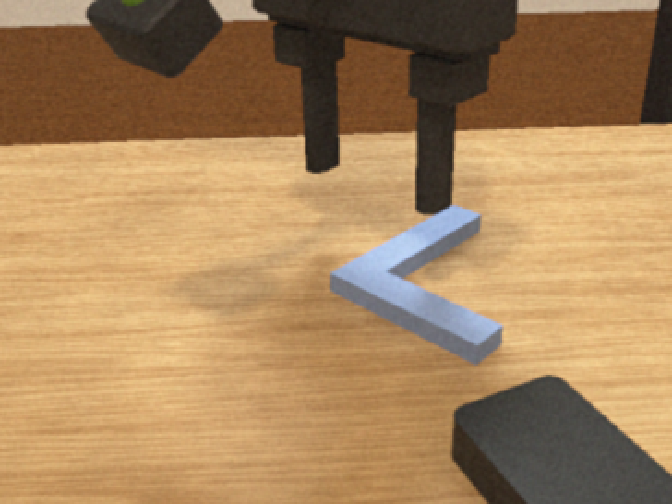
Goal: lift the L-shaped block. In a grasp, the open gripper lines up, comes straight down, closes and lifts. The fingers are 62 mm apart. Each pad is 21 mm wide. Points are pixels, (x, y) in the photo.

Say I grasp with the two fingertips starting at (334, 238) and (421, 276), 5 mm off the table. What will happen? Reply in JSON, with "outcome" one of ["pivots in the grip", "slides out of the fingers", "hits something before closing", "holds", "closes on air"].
{"outcome": "holds"}
